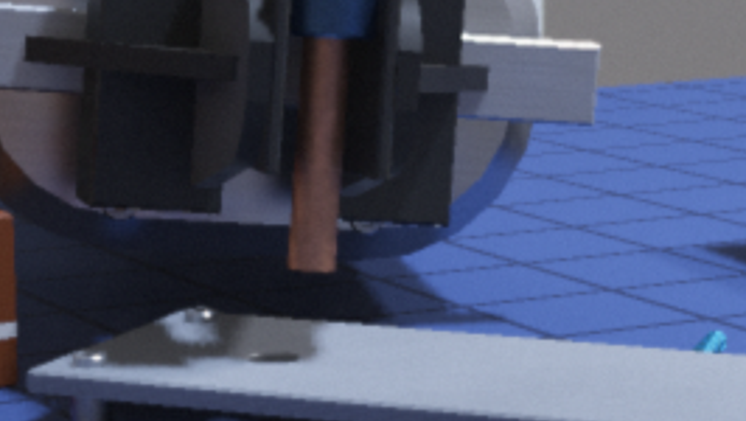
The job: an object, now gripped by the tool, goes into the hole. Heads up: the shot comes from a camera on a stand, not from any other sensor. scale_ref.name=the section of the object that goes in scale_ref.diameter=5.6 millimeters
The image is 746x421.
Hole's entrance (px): (272, 357)
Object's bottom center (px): (310, 268)
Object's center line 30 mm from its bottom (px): (328, 15)
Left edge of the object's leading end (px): (287, 267)
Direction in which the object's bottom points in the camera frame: [-0.07, 0.99, 0.09]

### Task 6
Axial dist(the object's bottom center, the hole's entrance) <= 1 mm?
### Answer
No
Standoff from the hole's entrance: 1.07 cm
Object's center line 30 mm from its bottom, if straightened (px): (308, 15)
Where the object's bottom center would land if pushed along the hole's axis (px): (311, 357)

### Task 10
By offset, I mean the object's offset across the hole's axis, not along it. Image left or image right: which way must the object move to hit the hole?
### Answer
Image left

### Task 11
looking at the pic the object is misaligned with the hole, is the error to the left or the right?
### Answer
to the right

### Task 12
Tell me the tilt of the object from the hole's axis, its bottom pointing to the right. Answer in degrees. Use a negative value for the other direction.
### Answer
-5
